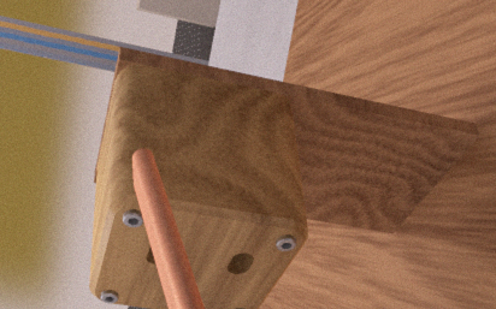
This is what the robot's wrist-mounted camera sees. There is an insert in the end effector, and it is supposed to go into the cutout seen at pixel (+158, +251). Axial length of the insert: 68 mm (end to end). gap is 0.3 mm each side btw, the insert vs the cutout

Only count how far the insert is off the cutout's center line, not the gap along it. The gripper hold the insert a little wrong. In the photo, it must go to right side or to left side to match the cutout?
Right side

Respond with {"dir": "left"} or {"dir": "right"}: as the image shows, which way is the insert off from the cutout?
{"dir": "left"}

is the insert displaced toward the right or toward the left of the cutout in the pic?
toward the left

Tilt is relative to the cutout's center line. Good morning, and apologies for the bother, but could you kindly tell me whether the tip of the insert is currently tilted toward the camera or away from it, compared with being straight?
Away

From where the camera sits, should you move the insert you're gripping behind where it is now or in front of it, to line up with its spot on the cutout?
Behind

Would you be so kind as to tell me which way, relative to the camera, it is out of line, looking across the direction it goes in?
Toward the camera

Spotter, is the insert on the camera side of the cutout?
Yes

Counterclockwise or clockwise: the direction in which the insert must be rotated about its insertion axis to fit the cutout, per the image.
clockwise

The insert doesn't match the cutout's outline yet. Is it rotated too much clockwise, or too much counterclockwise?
It's rotated too much counterclockwise.

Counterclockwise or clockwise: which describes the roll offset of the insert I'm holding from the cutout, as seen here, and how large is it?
Counterclockwise, 13.2°.

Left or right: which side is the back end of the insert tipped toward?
Right

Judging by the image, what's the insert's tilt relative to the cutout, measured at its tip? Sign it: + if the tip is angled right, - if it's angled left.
-10.6°

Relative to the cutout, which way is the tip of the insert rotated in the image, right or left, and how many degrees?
Left, 10.6 degrees
